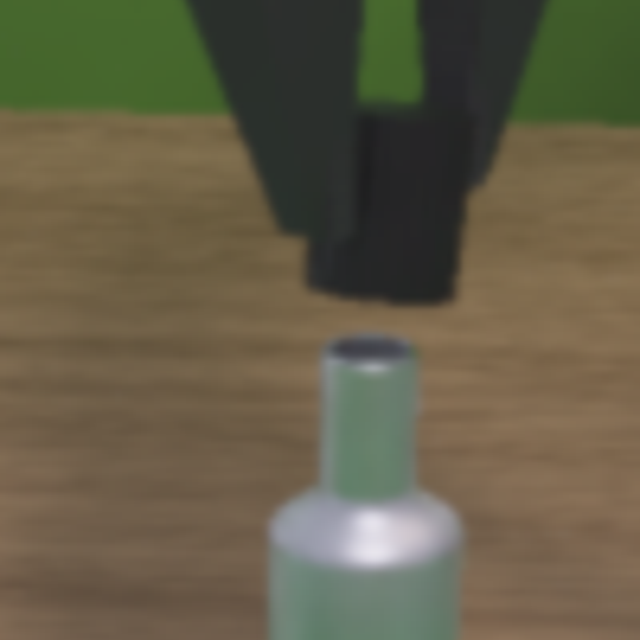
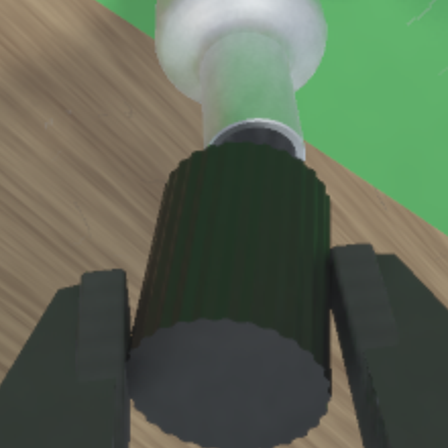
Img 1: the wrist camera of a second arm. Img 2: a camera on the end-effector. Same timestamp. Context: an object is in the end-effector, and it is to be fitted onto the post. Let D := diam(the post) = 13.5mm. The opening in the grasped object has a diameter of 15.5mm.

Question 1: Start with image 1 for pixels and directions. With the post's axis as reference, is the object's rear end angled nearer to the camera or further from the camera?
further
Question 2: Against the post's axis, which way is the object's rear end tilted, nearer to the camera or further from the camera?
further
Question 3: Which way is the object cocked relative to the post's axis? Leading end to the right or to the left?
left
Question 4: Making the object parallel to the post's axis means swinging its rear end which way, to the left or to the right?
left
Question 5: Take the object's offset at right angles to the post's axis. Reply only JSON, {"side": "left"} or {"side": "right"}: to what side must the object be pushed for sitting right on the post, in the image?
{"side": "left"}
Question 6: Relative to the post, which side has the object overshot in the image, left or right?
Right
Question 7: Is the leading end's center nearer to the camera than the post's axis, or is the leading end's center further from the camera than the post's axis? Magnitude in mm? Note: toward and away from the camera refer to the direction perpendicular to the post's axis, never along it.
further, 1 mm
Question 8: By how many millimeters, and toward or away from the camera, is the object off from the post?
1 mm away from the camera.
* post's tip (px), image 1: x=370, y=349
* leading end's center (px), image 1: x=379, y=290
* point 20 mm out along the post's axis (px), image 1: x=372, y=203
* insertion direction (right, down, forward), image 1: [0.00, 0.87, 0.50]
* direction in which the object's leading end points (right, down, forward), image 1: [-0.09, 0.92, 0.38]
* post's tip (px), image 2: x=255, y=160
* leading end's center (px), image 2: x=246, y=205
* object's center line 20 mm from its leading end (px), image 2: x=230, y=353
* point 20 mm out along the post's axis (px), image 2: x=269, y=287
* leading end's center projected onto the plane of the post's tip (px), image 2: x=242, y=161
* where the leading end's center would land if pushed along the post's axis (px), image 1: x=377, y=346
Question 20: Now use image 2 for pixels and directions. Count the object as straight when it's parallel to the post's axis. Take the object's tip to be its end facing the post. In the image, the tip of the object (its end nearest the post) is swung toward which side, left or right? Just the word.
right
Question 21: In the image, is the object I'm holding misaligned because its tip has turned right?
Yes
